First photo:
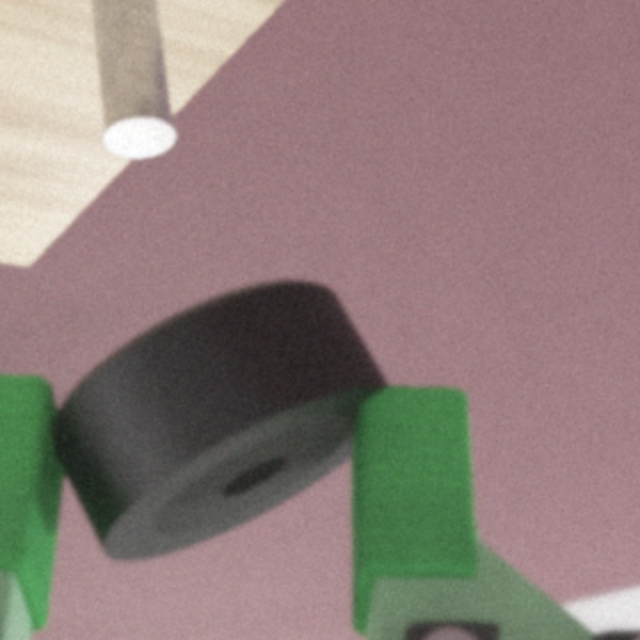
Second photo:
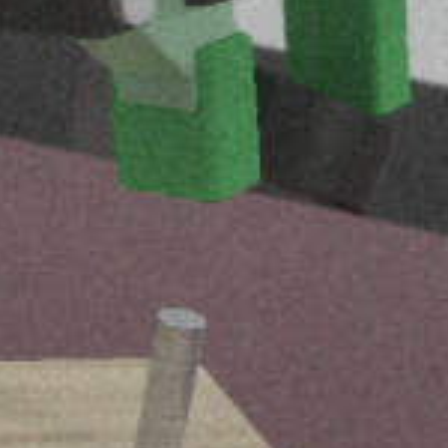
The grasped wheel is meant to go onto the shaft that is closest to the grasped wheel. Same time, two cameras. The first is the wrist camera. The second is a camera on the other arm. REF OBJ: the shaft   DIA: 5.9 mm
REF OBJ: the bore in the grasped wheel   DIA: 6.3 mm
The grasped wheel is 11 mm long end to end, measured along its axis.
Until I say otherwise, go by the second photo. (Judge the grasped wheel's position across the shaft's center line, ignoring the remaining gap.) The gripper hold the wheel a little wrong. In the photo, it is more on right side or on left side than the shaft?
Right side
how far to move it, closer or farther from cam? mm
farther, 0.8 mm
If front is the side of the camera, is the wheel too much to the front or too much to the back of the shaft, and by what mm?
Too much to the front, 0.8 mm.
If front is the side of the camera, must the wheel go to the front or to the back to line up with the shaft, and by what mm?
To the back, 0.8 mm.
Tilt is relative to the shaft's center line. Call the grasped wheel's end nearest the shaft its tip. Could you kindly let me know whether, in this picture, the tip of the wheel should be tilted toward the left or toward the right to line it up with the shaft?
The tip should be tilted toward the right.
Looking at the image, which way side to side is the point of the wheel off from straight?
Left
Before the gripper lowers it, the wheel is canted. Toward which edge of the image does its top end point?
Right
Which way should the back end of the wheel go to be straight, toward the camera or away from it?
Toward the camera, by 17°.
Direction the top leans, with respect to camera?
Away from the camera.
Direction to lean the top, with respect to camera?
Toward the camera.
